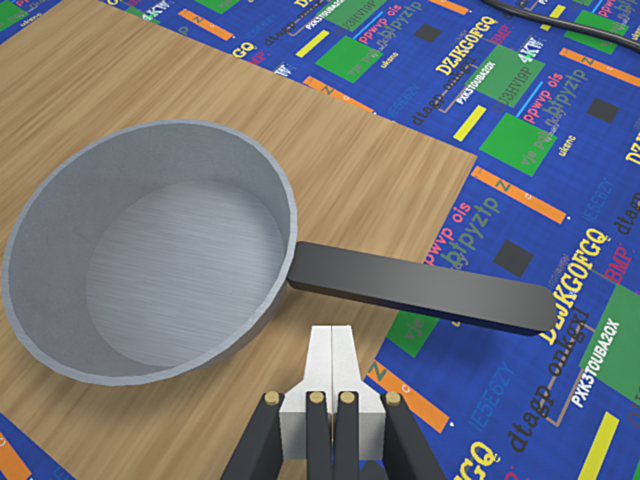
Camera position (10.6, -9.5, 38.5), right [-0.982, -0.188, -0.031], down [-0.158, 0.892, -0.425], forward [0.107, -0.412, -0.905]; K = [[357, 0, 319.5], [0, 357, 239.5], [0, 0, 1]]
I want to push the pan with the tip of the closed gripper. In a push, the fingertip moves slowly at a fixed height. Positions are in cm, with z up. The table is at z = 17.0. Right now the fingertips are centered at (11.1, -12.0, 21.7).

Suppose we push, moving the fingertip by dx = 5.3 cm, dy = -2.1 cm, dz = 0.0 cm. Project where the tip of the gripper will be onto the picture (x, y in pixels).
(234, 284)

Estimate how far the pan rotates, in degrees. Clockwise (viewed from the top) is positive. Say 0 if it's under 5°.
0
